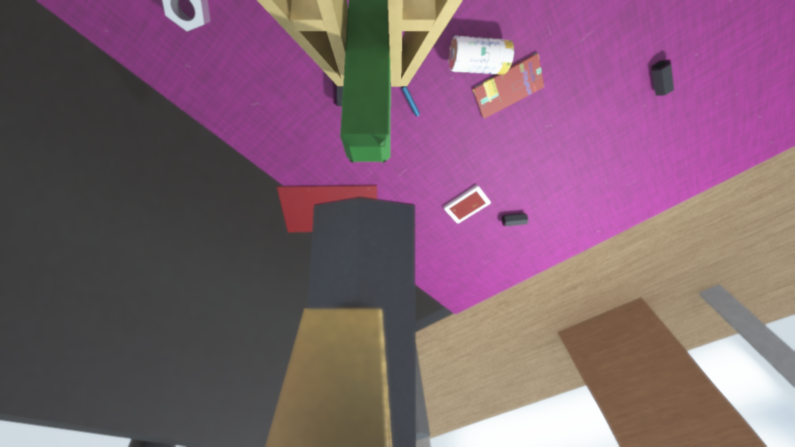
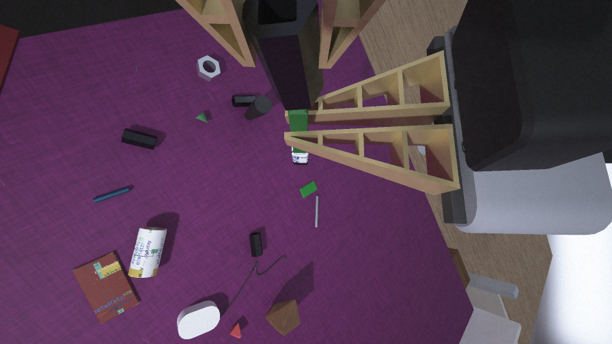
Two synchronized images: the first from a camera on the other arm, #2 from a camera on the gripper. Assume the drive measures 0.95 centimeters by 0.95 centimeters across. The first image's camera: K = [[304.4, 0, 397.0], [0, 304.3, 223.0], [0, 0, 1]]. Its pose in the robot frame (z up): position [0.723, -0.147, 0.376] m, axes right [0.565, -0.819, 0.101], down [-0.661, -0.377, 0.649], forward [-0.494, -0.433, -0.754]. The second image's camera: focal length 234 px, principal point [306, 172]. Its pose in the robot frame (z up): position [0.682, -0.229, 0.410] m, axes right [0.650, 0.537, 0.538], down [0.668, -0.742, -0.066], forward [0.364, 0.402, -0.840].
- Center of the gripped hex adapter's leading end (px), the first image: [368, 210]
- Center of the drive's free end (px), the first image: [366, 154]
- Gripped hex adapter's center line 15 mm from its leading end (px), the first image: [366, 290]
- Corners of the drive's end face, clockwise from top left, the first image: [344, 144], [384, 144], [386, 163], [350, 163]
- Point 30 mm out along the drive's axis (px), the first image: [361, 307]
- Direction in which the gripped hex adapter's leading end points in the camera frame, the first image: [0.01, -0.98, 0.17]
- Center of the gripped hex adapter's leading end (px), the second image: [298, 90]
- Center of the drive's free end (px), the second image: [298, 103]
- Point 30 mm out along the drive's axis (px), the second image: [296, 58]
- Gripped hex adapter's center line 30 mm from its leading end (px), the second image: [283, 31]
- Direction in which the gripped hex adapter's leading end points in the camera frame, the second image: [0.11, 0.22, 0.97]
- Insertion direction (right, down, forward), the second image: [-0.01, 0.21, 0.98]
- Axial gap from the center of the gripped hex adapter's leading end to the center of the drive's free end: 12.1 mm
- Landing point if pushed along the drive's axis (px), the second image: [299, 104]
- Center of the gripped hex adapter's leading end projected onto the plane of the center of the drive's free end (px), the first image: [369, 153]

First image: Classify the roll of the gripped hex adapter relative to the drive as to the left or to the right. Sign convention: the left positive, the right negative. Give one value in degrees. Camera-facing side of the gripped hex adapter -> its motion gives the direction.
2

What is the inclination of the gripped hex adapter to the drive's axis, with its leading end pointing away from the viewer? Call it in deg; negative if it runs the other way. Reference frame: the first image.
-7

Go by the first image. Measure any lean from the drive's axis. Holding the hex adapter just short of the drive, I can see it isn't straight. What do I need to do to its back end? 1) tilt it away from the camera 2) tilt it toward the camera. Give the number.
2

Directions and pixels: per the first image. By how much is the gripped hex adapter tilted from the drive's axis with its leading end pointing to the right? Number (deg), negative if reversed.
0

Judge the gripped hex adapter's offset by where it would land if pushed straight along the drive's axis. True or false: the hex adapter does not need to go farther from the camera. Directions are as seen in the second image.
False

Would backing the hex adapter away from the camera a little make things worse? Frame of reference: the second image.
No

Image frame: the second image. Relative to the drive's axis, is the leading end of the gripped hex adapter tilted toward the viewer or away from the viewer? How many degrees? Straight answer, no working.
Toward, 1 degree

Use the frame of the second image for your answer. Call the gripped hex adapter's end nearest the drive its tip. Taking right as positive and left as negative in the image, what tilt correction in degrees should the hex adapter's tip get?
-7°

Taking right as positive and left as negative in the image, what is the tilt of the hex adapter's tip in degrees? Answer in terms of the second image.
7°
